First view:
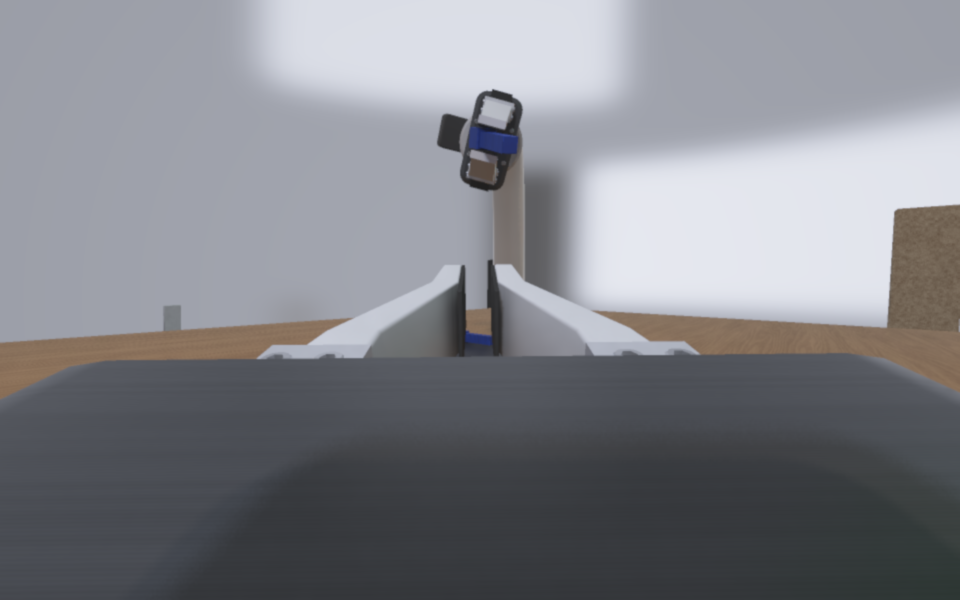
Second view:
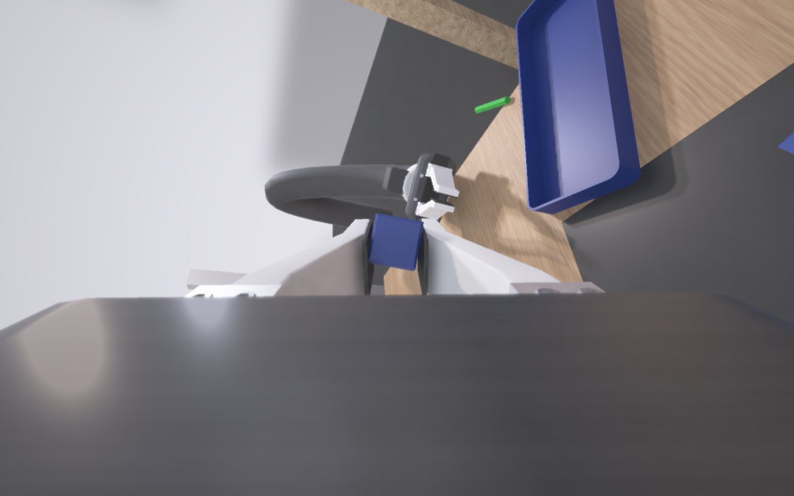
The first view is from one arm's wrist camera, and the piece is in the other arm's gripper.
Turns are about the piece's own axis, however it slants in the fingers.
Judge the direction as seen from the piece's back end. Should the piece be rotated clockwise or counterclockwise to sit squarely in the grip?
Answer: counterclockwise
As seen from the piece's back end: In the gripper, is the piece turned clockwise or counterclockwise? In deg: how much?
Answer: 10.9 deg clockwise
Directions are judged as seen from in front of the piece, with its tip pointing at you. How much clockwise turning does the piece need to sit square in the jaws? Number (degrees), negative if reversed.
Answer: 10.9
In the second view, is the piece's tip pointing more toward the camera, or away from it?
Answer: away
